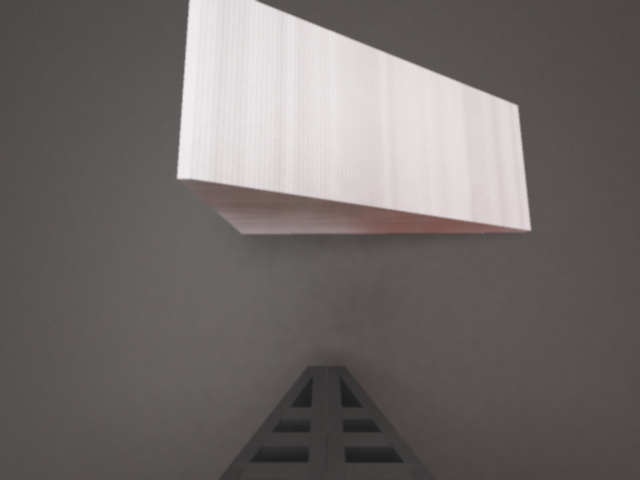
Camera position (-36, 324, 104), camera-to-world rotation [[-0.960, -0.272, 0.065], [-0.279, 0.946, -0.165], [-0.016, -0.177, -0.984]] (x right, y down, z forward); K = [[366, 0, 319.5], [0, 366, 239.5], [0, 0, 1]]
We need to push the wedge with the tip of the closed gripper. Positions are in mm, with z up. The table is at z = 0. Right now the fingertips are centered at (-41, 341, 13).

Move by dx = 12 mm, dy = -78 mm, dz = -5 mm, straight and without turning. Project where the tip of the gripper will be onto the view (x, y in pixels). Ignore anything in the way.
(361, 90)

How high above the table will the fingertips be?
8 mm

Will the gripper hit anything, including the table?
Yes
